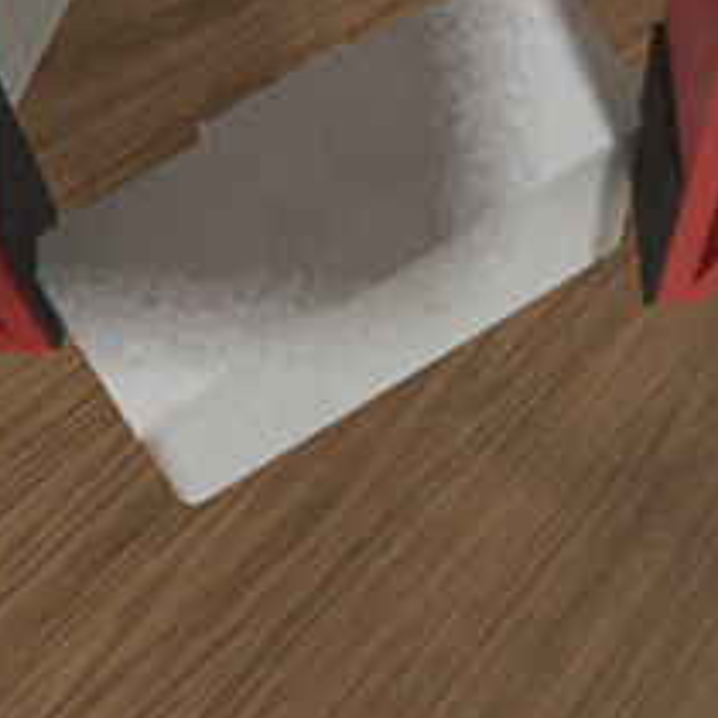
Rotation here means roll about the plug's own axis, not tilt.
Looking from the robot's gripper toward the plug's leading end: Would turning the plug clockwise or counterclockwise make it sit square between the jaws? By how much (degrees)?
28° clockwise
